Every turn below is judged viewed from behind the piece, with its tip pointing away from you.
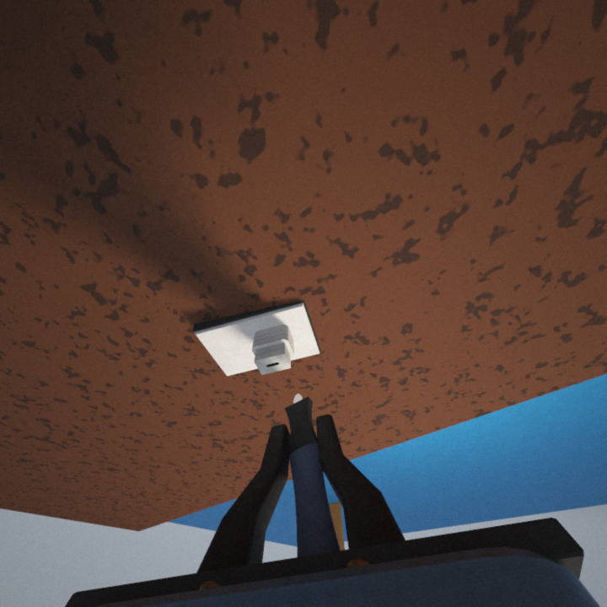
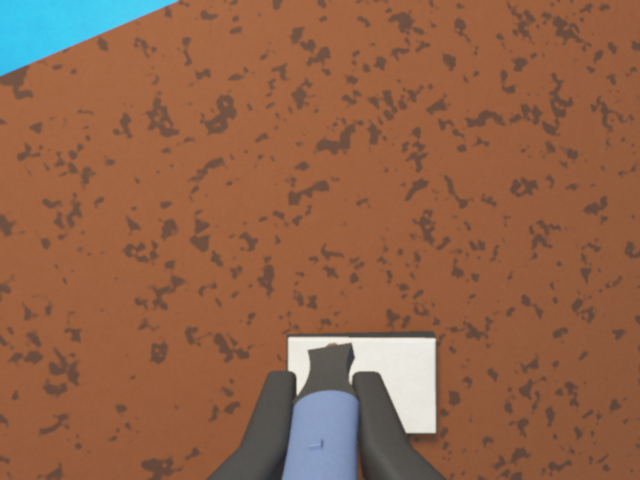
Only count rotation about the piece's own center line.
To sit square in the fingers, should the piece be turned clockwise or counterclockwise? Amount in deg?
clockwise, 13 deg
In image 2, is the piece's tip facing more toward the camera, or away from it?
away
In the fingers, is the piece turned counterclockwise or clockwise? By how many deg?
counterclockwise, 13 deg
